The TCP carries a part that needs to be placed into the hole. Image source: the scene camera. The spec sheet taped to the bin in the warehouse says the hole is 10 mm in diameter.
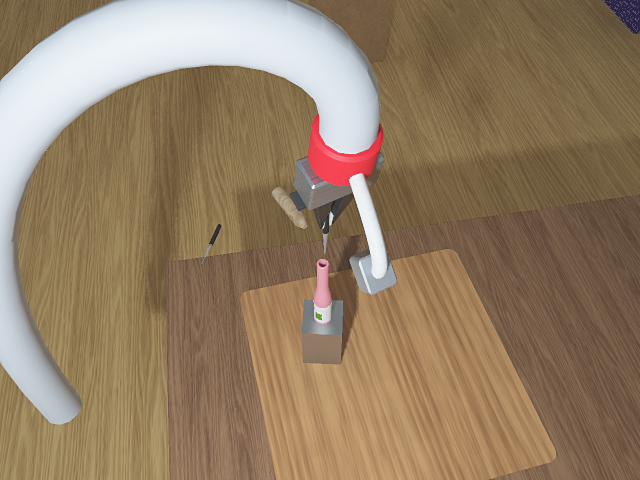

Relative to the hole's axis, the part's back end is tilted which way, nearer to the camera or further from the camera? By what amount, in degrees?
nearer, 1 deg
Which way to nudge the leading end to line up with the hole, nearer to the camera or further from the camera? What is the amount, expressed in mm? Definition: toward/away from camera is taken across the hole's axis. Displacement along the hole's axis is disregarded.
nearer, 1.5 mm
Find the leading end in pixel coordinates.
(324, 254)
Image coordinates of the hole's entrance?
(322, 263)
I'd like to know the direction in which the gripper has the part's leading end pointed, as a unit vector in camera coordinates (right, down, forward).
[-0.01, 0.61, 0.79]
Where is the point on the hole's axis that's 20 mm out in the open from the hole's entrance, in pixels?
(322, 253)
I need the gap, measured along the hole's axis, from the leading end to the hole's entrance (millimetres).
16.5 mm
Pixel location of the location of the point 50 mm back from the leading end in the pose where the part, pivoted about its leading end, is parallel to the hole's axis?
(325, 226)
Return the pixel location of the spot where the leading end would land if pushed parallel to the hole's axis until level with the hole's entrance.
(324, 262)
